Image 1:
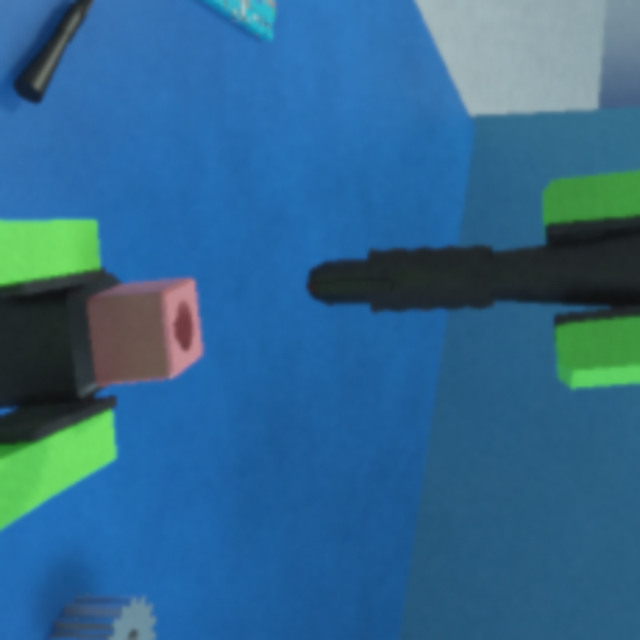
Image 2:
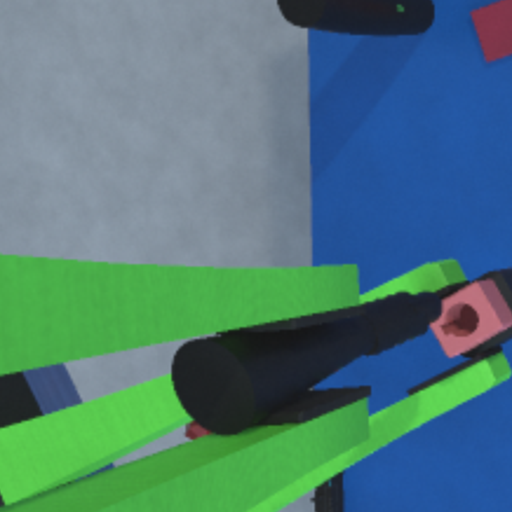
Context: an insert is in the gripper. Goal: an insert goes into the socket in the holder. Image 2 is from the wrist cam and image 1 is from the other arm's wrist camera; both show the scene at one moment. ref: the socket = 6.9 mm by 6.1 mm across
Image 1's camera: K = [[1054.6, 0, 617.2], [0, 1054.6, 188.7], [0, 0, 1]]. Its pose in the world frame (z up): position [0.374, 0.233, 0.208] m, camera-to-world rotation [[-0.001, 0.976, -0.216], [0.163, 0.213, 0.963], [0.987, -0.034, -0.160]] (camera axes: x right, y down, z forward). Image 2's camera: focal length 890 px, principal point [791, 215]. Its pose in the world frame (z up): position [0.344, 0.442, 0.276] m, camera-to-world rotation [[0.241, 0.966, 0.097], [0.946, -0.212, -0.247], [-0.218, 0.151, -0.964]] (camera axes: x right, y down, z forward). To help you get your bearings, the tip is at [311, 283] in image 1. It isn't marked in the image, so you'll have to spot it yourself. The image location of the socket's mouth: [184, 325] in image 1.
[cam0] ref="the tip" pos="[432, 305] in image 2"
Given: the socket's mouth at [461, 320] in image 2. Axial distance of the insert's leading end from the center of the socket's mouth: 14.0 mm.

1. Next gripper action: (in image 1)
Swing the insert's tail end 3.2° toward the top of the picture and 5.5° away from the viewer, pivoting on its tip. Move the insert 3 mm toward the bottom of the picture and 2 mm toward the viewer. Then slide it straight in.
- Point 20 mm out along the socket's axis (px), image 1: [363, 308]
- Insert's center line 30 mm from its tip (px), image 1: [568, 273]
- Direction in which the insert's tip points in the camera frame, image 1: [-1.00, 0.04, 0.00]
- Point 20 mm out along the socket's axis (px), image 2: [412, 334]
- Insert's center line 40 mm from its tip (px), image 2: [268, 366]
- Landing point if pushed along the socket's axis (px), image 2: [465, 297]
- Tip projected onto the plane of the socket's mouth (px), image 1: [188, 294]
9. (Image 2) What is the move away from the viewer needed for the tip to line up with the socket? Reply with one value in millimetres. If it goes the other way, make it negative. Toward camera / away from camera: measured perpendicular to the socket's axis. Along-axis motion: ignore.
2
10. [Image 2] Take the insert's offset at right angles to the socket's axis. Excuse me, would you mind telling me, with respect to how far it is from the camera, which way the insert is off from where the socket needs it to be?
Too near the camera
